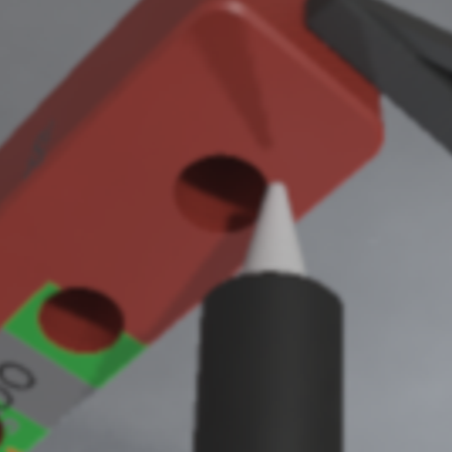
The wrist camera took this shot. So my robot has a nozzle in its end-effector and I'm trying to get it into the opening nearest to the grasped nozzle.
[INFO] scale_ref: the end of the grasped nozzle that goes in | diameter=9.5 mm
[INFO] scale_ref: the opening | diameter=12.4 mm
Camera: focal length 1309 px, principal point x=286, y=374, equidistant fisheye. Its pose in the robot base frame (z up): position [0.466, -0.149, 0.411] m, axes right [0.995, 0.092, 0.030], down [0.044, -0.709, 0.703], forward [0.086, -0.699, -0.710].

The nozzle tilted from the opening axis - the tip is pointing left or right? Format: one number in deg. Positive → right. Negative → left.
0
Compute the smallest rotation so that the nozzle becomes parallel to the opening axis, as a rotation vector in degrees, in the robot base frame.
[-22, -1, -1]
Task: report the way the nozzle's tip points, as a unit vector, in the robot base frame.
[0.02, 0.34, -0.94]
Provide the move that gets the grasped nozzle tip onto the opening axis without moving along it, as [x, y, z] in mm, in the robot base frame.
[-6.7, -3.4, -0.2]
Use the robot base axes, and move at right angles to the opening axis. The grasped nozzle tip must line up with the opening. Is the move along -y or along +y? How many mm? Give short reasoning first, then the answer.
Move right ≈ -6.9 mm, along [1.00, 0.04, 0.04]
Move to the far side ≈ 3.2 mm, along [0.03, -1.00, 0.03]
y: -6.9 × 0.04 + 3.2 × -1.0 = -3.5 mm
So: -y, 3.5 mm
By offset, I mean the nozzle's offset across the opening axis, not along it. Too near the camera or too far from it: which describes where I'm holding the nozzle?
Too near the camera.
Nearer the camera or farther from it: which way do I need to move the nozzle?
Farther from it.
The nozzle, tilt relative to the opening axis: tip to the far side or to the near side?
near side
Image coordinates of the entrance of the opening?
x=221, y=194
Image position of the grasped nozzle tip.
x=276, y=188
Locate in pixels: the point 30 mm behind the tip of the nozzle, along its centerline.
x=269, y=407
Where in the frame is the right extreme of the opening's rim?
x=270, y=196
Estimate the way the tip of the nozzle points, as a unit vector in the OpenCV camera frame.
[0.02, -0.90, 0.43]
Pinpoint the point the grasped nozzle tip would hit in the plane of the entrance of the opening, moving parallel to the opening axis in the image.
x=276, y=176
